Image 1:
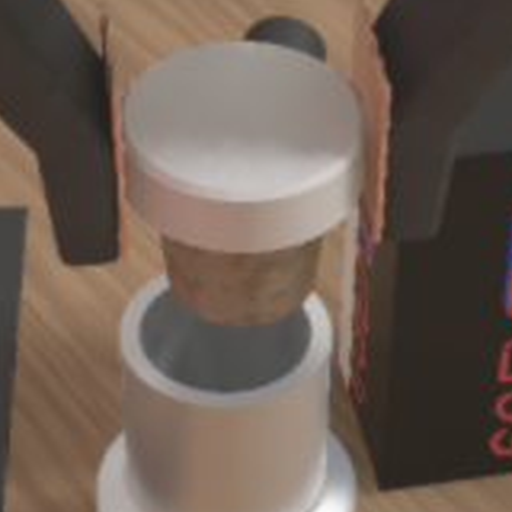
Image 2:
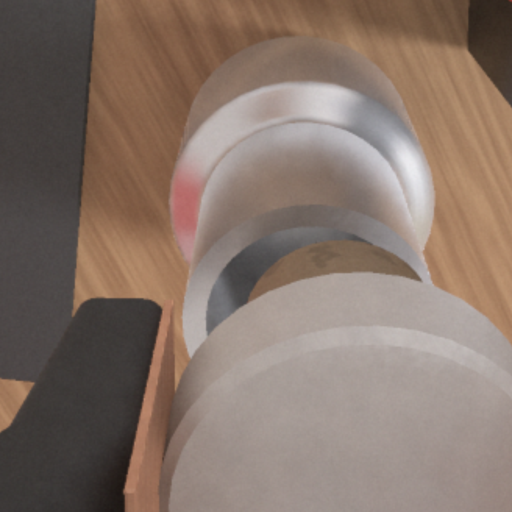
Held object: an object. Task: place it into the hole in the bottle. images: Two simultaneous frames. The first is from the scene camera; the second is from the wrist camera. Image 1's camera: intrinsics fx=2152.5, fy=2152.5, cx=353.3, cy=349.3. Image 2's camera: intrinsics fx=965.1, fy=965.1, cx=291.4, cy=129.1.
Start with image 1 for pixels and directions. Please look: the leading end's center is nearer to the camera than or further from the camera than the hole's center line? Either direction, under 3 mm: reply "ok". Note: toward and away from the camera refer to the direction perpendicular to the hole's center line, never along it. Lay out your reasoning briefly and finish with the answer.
Image 1: leading end at (241, 274), hole at (225, 331)
Image 2: leading end at (339, 326), hole at (310, 322)
Let g be the gap along the axis, d the offset away from image 1's camera, and s the offset to the right in image 1
s ≈ 2.3 mm
In image 1 it looks 8.0 mm out along the axis: 0.72 g + 0.7 d = 8.0
In image 2 it looks 0.7 mm out along the axis: 0.51 g - 0.84 d + 0.19 s = 0.7
Solving: g = 7.2 mm, d = 4.0 mm
Answer: Further
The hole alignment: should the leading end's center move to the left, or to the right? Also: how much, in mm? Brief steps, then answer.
Leading end at (241, 274), hole at (225, 331)
Gap along the axis ≈ 7.2 mm
Pushed straight in, it lands at (241, 311)
Its miss has a component of 16.0 px to the right
Scale that way ≈ 7.07 px/mm
Offset = 16.0 / 7.07 = 2.3 mm
Answer: Left, 2.3 mm
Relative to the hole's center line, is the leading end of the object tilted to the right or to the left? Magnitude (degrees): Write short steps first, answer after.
Leading end at (241, 274)
20 mm back along its center line: (241, 164)
If it were straight, that would be at (241, 164)
The difference has a component of 0.0 px to the right
At about 7.51 px/mm, that's 0.0 / 7.51 = 0.0 mm
Its back end leans asin(0.0 / 20) = 0° that way
Answer: 0°
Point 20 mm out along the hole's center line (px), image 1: (225, 224)
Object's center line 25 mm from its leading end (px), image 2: (358, 482)
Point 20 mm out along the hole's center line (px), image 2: (317, 428)
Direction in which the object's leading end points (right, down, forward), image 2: [-0.02, -0.33, 0.95]
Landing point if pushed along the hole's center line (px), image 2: (335, 294)
